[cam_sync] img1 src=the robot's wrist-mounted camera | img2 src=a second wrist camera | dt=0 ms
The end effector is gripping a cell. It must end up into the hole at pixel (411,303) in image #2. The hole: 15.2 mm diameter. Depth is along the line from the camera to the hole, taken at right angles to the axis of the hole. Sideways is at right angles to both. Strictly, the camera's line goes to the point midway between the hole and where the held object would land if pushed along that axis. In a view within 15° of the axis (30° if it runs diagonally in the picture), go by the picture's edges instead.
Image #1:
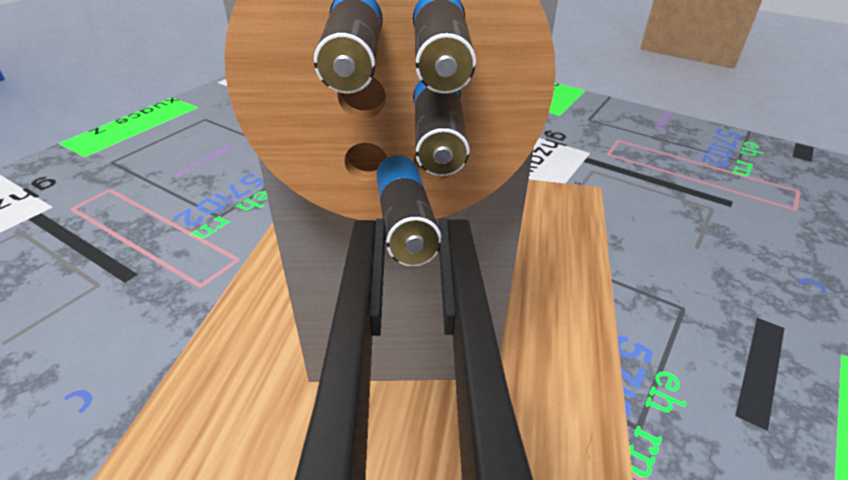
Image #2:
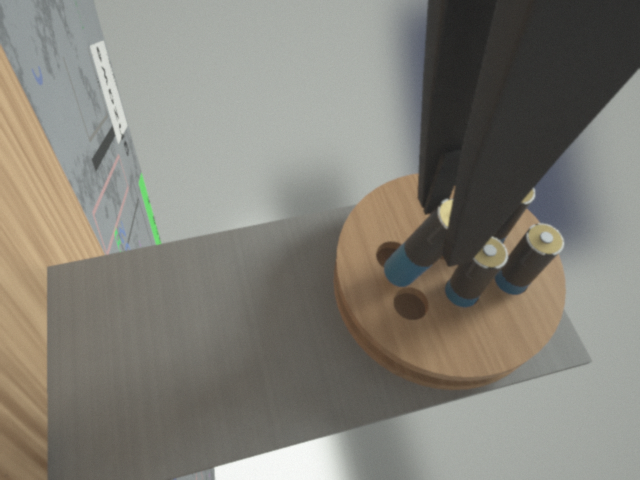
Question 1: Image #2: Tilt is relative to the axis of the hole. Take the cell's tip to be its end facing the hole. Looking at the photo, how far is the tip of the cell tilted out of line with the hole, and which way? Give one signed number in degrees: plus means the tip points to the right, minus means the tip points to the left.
-13.2°
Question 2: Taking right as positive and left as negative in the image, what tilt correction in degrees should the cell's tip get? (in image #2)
13.2°
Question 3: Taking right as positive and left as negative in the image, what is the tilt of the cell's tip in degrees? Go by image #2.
-13.2°
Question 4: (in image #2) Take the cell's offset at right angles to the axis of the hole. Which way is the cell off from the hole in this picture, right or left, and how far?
Left, 10.0 mm
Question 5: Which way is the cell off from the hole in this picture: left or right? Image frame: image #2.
left
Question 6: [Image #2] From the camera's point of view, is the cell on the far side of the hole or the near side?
The far side
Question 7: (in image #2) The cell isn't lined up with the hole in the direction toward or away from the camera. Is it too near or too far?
Too far
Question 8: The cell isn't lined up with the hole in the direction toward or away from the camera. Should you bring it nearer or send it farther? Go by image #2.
Nearer
